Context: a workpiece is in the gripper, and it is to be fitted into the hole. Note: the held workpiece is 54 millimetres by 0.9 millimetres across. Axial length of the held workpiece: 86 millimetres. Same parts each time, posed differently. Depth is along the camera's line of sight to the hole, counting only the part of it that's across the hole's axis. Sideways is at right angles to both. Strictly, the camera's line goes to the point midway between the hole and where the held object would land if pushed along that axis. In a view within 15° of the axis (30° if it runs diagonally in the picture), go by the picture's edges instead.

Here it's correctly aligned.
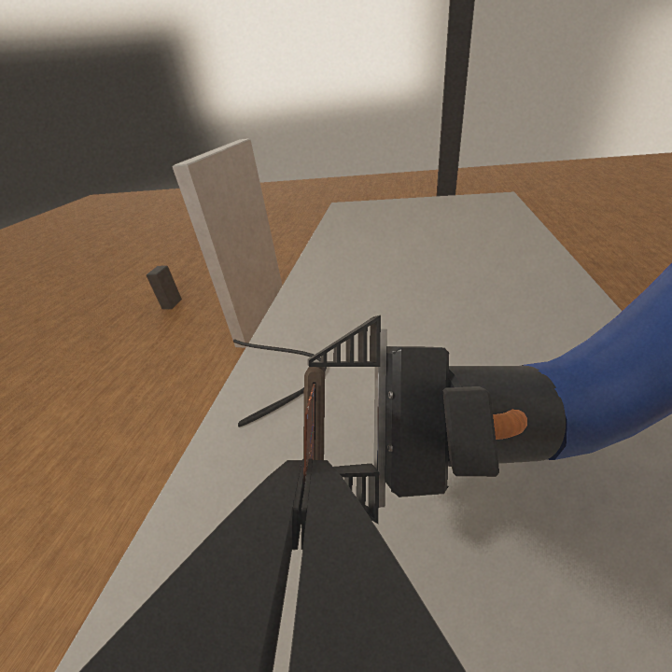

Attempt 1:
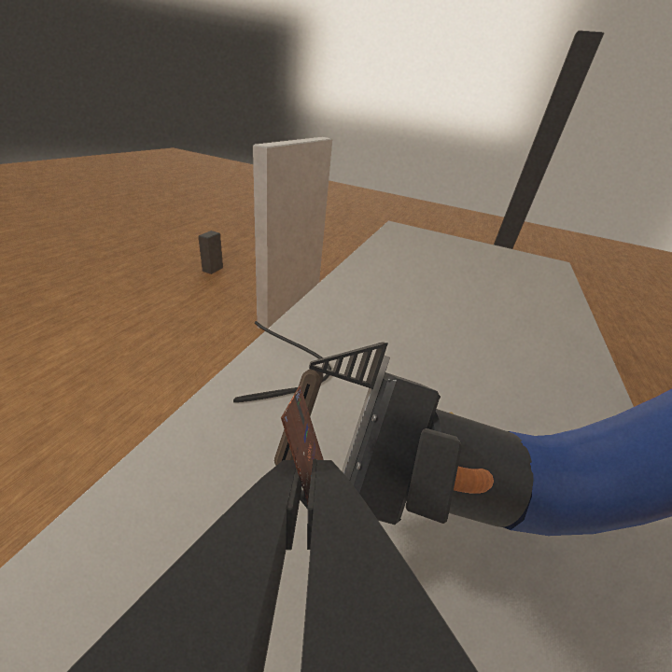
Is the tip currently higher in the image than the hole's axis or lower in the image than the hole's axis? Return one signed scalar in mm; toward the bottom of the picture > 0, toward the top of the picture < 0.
-1.4
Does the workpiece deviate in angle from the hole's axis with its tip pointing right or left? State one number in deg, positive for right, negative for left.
-3.3
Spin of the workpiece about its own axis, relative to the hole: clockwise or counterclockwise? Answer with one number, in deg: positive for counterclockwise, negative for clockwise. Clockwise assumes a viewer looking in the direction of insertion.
35.8
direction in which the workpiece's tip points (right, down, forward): [-0.03, 0.01, 1.00]

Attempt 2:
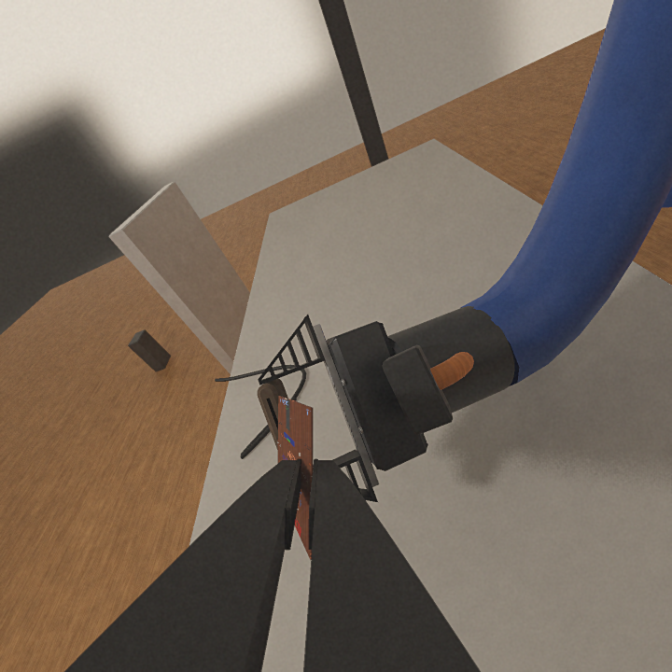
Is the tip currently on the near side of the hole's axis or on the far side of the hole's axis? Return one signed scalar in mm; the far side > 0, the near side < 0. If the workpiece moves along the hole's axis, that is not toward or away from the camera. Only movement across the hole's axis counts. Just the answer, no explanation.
-1.9
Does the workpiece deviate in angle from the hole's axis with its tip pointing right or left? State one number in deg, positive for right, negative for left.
-12.0
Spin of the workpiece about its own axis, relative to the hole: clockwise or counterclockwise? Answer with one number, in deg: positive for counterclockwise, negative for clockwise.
-21.1
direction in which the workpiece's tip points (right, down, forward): [-0.30, 0.11, 0.95]

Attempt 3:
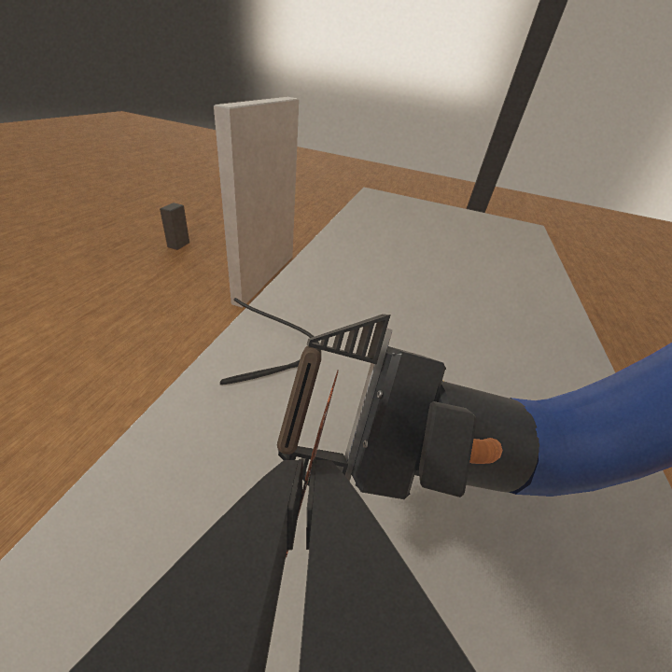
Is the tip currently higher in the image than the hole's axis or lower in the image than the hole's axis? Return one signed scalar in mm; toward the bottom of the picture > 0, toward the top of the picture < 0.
2.5
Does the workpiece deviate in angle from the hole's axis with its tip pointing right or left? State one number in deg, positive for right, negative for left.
7.2
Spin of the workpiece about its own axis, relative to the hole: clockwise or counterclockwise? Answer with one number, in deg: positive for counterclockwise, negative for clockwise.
0.8
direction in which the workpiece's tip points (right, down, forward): [0.08, -0.14, 0.99]

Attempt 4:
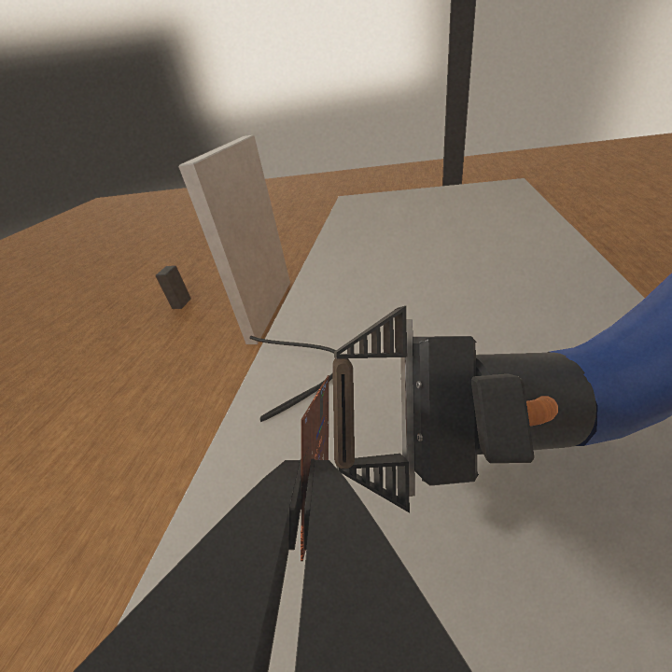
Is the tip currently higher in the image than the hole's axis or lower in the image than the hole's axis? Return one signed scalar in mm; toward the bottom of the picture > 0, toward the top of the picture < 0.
-0.9
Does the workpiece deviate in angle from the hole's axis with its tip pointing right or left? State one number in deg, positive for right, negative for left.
5.6
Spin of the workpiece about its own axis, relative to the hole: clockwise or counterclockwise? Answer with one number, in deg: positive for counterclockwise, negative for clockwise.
-1.7
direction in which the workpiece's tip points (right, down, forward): [0.09, -0.07, 0.99]

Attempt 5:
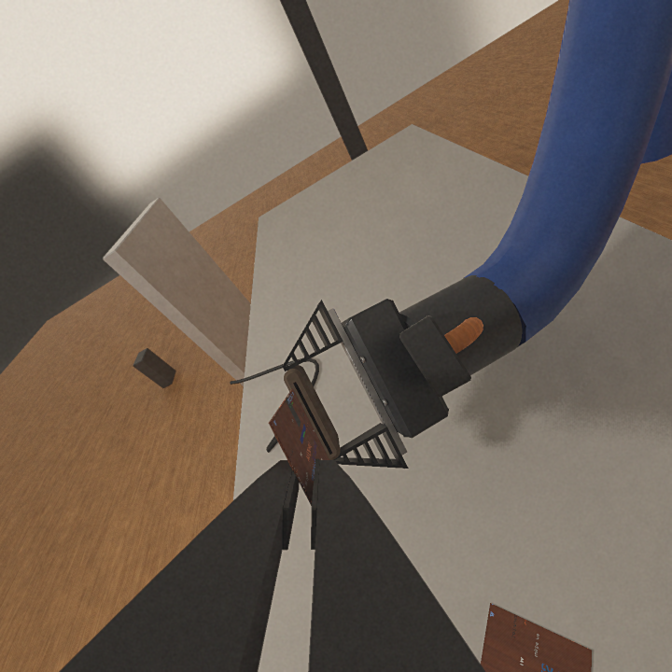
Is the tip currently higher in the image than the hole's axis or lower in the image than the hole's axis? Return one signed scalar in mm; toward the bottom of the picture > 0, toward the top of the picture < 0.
0.3
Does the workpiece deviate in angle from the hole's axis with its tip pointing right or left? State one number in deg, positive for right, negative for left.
0.1
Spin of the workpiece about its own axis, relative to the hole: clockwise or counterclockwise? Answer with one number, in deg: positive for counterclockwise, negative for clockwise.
0.0
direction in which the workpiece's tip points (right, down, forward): [-0.03, 0.01, 1.00]

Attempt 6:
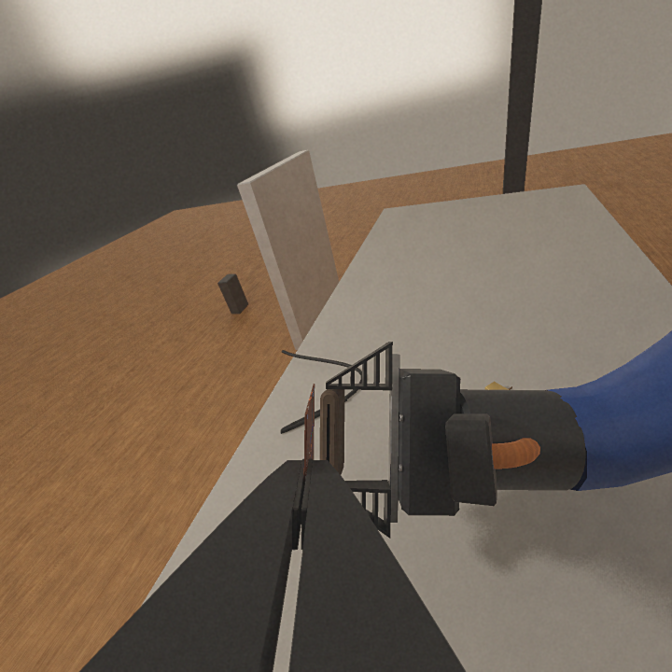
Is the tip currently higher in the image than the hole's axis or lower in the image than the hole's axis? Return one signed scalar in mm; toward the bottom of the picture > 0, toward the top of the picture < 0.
-17.8
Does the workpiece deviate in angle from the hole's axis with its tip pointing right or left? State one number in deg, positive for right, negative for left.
-10.5
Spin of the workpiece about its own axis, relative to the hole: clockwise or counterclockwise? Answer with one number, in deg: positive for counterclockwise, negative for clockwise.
0.0
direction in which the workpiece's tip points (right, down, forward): [-0.03, 0.01, 1.00]

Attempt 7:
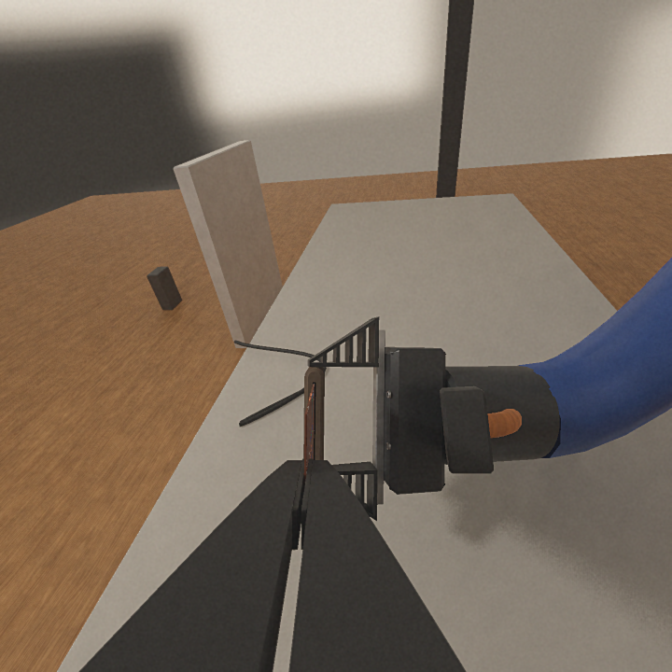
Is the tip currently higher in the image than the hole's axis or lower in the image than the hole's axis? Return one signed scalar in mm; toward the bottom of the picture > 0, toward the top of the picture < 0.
-0.4
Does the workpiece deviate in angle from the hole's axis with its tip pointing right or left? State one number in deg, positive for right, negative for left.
-0.2
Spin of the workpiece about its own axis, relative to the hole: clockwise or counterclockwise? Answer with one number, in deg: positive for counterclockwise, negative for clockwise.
0.0
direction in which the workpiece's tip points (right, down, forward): [-0.03, 0.01, 1.00]
